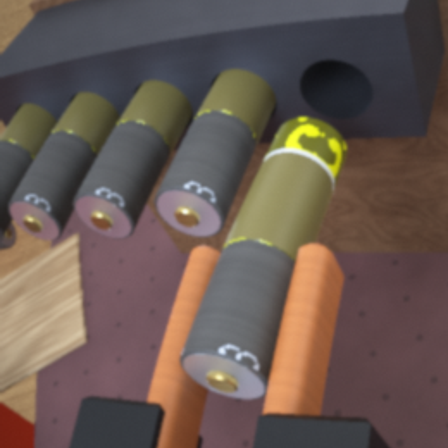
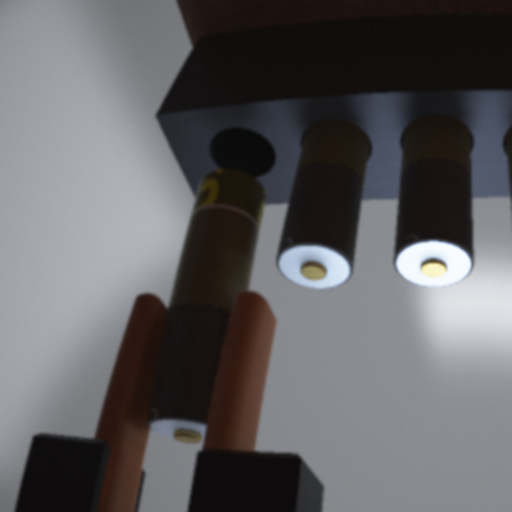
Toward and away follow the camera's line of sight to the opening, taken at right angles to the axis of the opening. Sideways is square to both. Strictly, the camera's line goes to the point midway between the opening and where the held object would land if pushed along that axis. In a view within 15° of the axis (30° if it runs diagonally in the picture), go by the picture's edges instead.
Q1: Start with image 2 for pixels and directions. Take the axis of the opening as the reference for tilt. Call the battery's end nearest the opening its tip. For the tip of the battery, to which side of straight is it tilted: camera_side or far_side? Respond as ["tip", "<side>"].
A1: ["tip", "camera_side"]

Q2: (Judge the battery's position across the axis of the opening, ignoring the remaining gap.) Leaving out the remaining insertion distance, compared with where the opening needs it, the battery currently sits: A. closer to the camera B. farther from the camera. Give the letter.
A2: A

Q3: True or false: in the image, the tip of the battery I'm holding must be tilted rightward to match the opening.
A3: True

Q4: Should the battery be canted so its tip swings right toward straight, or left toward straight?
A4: Right

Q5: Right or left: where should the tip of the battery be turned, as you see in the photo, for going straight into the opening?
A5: right
